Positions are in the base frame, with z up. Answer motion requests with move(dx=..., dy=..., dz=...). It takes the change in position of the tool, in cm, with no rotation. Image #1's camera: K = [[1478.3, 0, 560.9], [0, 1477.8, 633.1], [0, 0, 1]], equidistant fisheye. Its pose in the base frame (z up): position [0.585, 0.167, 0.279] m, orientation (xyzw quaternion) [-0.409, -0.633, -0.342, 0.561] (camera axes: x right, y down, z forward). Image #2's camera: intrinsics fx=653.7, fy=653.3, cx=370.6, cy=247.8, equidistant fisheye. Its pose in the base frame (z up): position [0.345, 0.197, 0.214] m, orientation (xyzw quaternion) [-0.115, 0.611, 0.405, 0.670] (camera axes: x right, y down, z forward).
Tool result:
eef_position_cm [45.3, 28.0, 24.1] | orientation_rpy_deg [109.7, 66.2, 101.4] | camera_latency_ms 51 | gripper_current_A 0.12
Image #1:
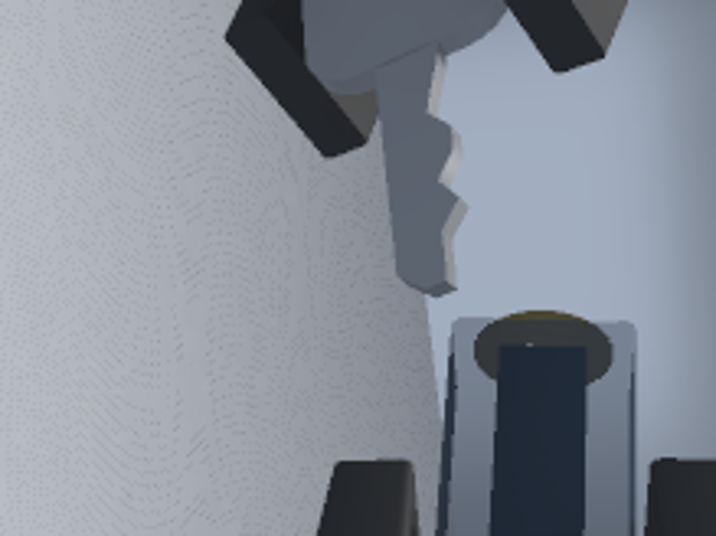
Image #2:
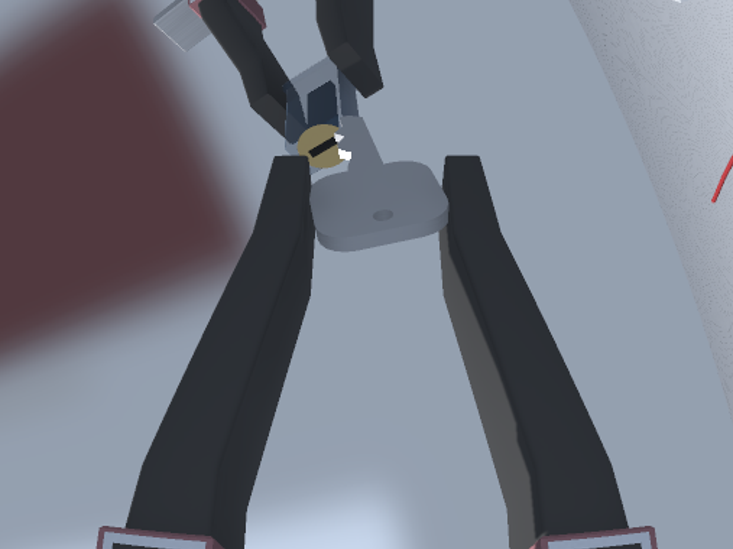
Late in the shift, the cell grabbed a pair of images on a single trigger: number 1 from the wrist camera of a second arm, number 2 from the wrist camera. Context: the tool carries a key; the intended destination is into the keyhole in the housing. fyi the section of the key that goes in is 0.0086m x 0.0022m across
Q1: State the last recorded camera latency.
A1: 51 ms
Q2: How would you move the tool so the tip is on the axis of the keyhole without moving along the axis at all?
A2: move(dx=0.0, dy=0.7, dz=1.0)
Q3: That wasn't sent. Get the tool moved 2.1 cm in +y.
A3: move(dx=0.0, dy=2.1, dz=0.0)
